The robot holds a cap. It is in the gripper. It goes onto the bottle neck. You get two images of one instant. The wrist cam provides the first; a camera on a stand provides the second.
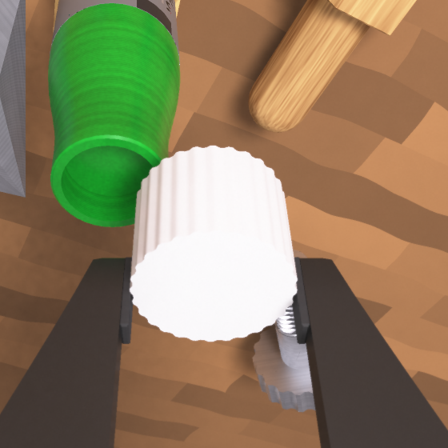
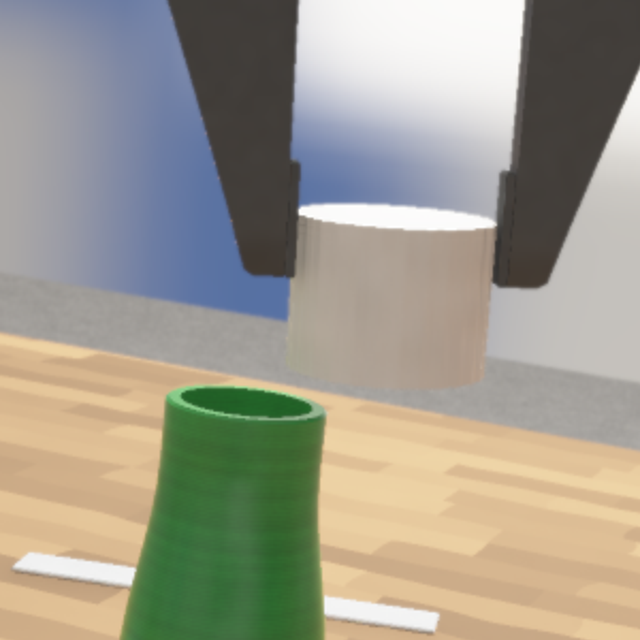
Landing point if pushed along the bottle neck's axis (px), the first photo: (207, 183)
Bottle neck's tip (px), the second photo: (246, 402)

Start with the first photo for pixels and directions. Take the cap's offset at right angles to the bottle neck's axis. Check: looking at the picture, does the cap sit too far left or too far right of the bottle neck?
Too far right

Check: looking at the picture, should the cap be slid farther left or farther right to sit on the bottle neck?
Farther left
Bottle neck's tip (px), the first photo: (110, 185)
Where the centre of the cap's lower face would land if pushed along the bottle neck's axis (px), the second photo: (379, 414)
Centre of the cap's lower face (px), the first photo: (210, 206)
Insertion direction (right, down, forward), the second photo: [-0.11, 0.95, 0.28]
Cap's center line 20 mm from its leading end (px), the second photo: (394, 237)
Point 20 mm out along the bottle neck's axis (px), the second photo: (259, 270)
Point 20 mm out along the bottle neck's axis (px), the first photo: (107, 253)
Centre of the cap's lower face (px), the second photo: (384, 369)

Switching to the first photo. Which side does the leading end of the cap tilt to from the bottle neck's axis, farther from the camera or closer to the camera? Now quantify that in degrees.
0 degrees
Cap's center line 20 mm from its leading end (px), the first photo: (212, 278)
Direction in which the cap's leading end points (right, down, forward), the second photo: [-0.06, 0.96, 0.28]

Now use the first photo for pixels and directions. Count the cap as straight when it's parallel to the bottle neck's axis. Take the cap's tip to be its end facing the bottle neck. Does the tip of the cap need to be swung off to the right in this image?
No.

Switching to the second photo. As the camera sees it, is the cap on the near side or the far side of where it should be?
the far side

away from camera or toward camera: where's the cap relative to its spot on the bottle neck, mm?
away from camera, 1.7 mm
